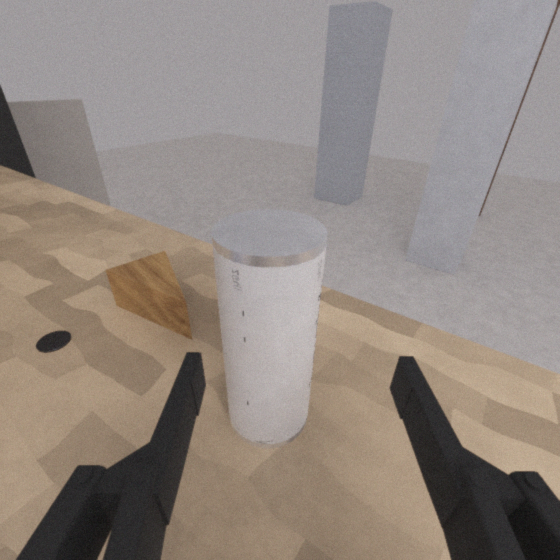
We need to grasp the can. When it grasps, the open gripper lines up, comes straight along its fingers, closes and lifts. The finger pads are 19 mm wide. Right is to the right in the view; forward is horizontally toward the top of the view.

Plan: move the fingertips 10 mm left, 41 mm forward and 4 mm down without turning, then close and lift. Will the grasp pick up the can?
Yes

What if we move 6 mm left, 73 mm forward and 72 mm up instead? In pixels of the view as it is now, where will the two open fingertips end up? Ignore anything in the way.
(205, 147) and (367, 151)

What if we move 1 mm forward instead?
(204, 368) and (393, 372)
